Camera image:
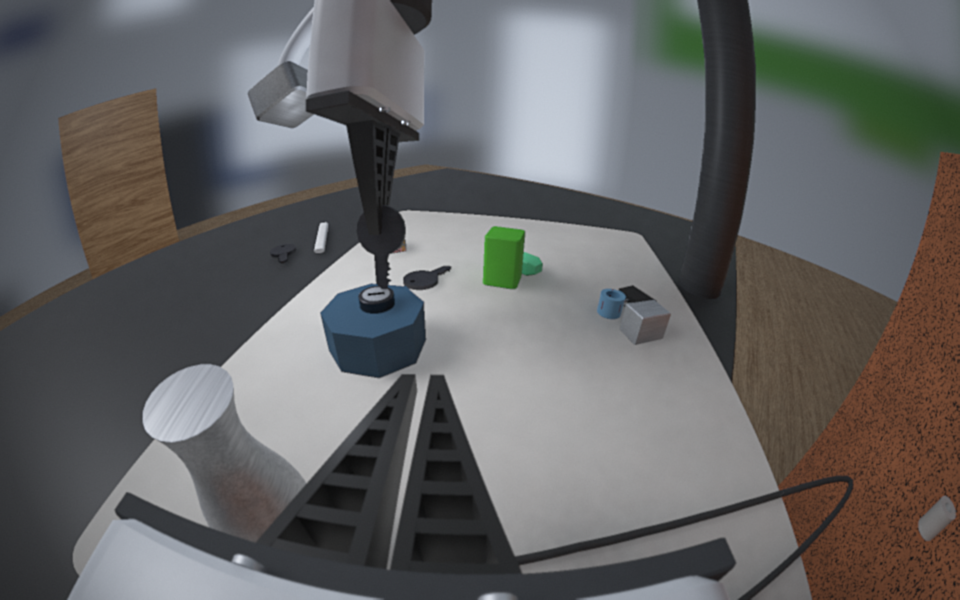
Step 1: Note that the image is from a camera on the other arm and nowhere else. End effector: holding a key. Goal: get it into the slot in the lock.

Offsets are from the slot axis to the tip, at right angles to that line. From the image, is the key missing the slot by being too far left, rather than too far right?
No

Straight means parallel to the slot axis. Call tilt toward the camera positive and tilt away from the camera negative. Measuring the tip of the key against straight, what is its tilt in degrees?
+14°

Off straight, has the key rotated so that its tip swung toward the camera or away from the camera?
Toward the camera

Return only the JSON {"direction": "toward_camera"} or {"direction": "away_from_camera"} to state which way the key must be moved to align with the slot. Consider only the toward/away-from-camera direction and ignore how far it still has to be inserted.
{"direction": "toward_camera"}

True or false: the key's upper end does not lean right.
false

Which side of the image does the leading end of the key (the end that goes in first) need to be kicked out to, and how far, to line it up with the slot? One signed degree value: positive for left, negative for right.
-2°

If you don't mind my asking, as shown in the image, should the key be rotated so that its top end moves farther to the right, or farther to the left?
Its top end should move 2° farther to the left.
